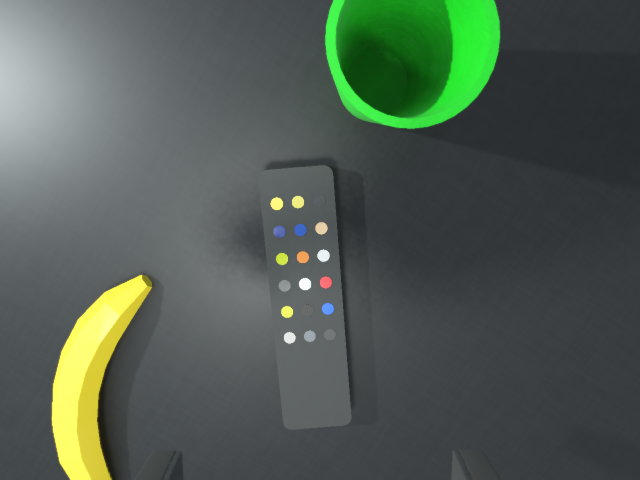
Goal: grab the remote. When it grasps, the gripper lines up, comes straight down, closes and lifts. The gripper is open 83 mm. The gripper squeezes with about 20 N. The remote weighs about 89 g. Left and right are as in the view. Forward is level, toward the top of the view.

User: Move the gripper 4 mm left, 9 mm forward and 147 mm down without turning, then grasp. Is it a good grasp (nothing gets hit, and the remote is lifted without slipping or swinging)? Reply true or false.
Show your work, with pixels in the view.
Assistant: Open fingertips: [240, 302] and [379, 302]
Their height above the table: 11 mm
Way in: clear.
The fingers overlap it by 6 mm from their tips.
Width at the pads: 42 mm
Once gripped, the pads press on it about 5° from head-on.
Weight: about 89 g
Center of mass: [307, 299], 1 mm horizontally from the middle of where it's gripped
The pads can hold that.
Answer: true

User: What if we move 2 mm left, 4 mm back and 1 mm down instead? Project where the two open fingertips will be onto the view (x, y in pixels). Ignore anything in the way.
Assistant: [179, 477] and [444, 476]

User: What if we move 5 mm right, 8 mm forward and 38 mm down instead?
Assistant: [222, 386] and [439, 386]

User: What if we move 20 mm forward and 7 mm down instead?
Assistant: [186, 398] and [448, 397]

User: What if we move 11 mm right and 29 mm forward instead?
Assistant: [214, 383] and [491, 382]

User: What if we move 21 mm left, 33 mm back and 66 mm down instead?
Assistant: [179, 445] and [362, 444]
